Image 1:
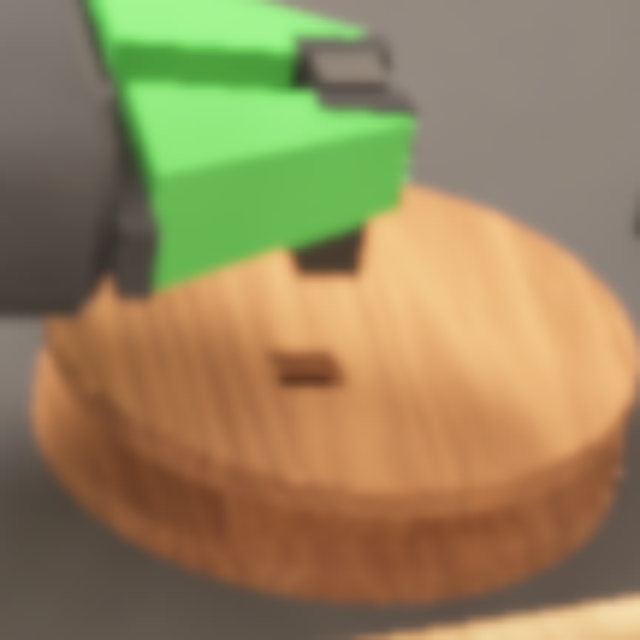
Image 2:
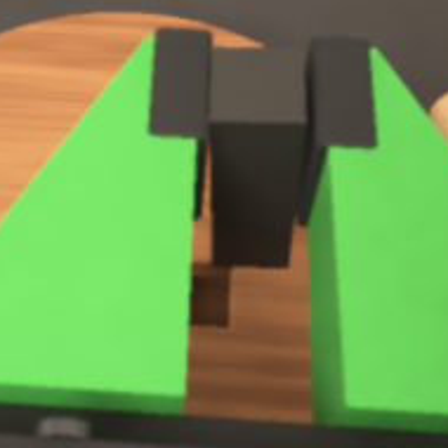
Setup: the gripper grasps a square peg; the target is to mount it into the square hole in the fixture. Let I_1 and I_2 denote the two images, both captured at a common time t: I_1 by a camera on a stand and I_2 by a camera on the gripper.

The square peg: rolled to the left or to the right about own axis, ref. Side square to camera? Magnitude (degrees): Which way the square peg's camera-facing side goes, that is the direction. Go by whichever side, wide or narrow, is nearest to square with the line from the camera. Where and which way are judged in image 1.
Unclear from this view: somewhere between 13° left and 28° right. A closer look or another angle would help.
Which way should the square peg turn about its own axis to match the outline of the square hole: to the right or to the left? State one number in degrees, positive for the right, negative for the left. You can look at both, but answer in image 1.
0
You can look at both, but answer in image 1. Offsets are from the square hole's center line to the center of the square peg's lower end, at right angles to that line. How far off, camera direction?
6.6 mm too close to the camera.
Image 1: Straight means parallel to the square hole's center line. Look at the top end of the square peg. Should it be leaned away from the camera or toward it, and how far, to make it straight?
Toward the camera, 3 degrees
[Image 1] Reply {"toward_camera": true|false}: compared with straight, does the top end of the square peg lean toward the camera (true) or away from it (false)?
{"toward_camera": false}
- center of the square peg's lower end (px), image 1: (322, 262)
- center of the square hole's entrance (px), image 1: (308, 366)
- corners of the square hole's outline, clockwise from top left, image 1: (269, 348), (334, 348), (347, 384), (281, 384)
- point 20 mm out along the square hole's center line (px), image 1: (324, 262)
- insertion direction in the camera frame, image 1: [-0.07, 0.81, 0.58]
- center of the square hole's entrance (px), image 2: (197, 292)
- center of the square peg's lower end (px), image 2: (250, 233)
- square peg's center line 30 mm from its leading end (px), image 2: (256, 106)
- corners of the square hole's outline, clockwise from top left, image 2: (164, 258), (231, 263), (230, 326), (160, 322)
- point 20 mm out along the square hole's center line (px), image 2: (203, 231)
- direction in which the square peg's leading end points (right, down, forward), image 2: [0.06, 0.61, 0.79]
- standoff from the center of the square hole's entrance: 0.0239 m
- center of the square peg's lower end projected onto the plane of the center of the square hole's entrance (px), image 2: (237, 306)
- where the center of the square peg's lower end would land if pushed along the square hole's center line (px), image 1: (303, 387)
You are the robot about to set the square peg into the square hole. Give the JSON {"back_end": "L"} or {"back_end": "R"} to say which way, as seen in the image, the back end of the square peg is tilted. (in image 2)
{"back_end": "L"}
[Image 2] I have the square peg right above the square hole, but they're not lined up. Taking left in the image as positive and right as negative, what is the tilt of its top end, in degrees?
4°
